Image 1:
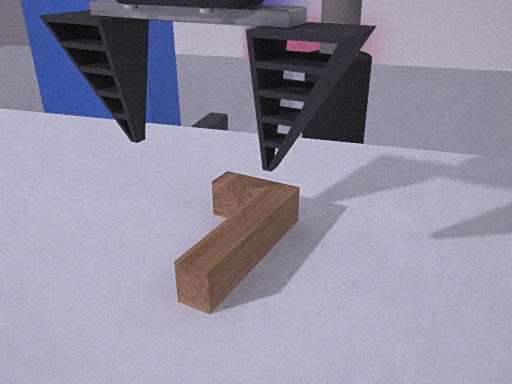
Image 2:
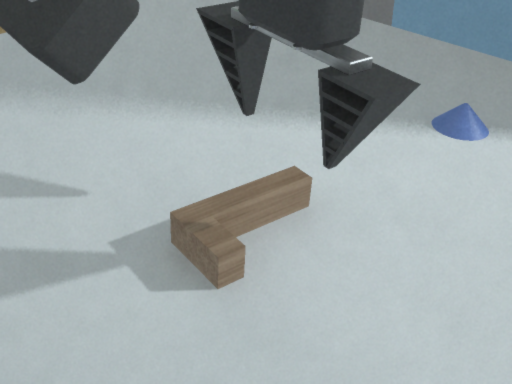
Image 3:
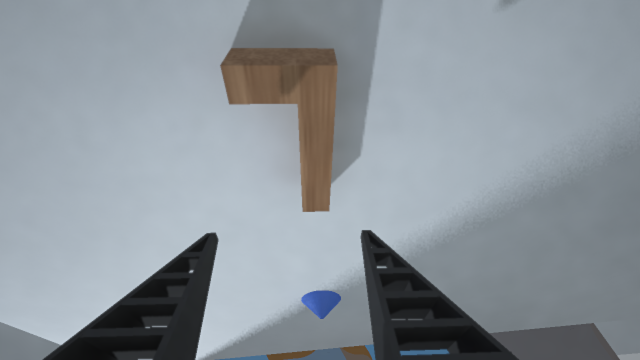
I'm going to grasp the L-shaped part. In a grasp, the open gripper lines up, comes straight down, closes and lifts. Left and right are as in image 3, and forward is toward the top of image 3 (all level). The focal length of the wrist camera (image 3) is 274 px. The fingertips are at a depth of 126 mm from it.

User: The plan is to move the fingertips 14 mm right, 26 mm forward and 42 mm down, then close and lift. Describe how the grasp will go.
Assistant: It's held firmly, and lifts cleanly.

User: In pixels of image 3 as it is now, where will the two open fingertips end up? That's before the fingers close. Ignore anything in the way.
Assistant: [252, 136] and [382, 136]
